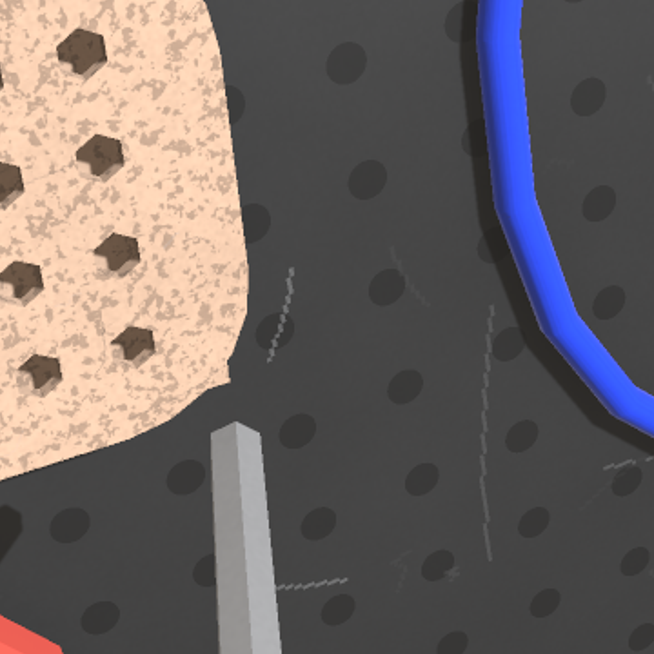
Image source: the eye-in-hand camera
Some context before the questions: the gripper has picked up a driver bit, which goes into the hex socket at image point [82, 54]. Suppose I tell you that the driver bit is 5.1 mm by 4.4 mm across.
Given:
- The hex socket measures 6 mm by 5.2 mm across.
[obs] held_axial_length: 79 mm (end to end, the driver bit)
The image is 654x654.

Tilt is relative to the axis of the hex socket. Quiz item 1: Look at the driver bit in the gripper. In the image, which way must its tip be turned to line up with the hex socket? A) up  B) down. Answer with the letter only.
B
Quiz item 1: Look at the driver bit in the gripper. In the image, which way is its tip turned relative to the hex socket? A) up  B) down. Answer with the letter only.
A
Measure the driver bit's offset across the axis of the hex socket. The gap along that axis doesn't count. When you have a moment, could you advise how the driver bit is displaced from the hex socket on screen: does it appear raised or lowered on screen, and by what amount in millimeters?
Lowered, 27 mm
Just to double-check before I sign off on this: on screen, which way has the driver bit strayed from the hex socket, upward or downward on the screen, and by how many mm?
Downward, 27 mm
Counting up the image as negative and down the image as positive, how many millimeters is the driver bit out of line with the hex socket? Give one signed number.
+27 mm
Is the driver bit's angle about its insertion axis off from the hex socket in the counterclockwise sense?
No.
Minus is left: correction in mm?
-5 mm
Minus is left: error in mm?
5 mm
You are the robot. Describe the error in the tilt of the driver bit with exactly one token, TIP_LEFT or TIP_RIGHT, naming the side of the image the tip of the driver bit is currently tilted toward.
TIP_RIGHT
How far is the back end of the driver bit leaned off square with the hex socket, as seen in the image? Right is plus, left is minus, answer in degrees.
-19°
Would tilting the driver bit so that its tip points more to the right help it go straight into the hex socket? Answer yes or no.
no
